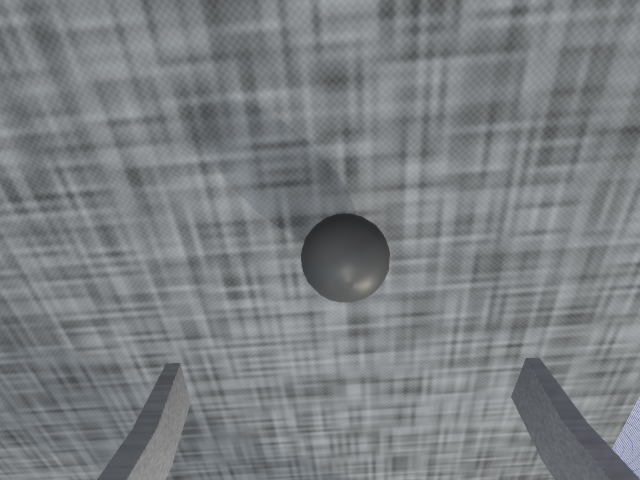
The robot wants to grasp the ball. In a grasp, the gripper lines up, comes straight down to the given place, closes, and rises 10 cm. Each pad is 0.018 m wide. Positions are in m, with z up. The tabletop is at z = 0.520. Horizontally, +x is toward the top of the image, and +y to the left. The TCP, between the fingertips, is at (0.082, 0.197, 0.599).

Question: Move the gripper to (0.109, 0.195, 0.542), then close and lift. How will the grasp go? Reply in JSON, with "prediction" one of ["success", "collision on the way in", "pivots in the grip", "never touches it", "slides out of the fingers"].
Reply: {"prediction": "slides out of the fingers"}
